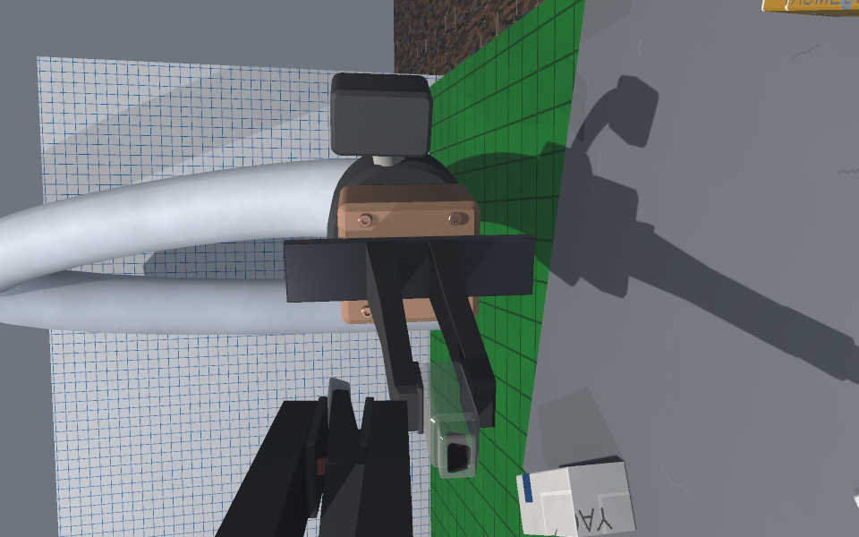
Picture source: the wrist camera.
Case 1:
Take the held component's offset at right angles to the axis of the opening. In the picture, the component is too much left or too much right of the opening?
Too much left

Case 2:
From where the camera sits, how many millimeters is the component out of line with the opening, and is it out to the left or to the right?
20.8 mm, to the left

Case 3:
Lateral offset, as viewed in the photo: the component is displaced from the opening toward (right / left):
Left

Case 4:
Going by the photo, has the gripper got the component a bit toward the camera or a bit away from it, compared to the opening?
A bit toward the camera, 22.2 mm.

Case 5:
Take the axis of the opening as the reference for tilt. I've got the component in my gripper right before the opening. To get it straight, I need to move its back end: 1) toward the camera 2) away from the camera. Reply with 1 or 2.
2

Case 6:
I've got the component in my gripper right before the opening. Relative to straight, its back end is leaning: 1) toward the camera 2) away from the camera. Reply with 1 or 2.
1

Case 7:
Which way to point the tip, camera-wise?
Toward the camera.

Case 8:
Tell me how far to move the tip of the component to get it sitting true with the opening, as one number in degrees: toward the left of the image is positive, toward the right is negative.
-3°

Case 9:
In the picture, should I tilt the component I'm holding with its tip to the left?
No

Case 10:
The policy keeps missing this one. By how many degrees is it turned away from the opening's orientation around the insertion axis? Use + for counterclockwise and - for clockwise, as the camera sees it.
-8°
